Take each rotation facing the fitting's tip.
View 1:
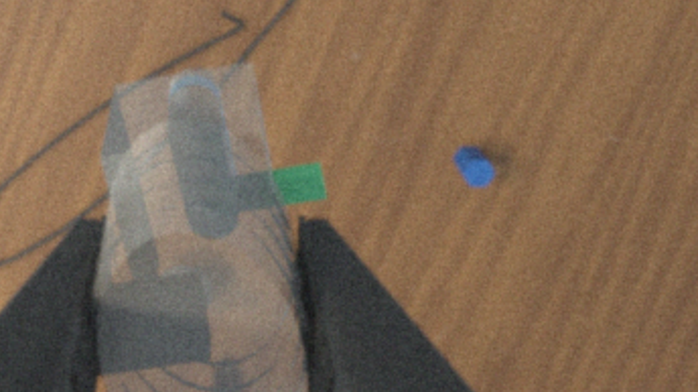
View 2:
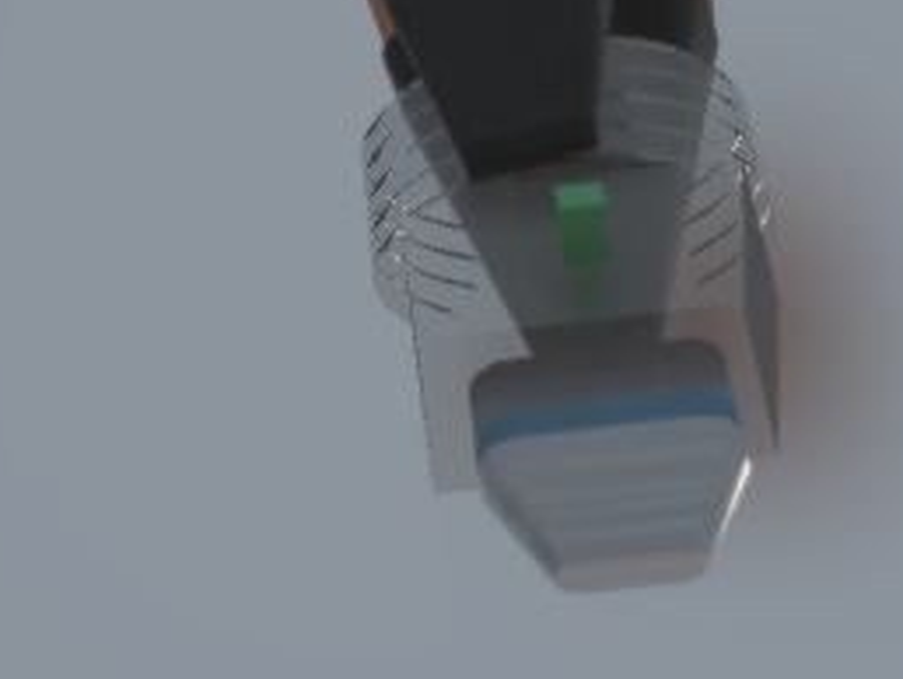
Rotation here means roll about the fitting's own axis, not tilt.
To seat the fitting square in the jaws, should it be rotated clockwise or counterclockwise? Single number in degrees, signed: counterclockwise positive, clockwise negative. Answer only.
10.7
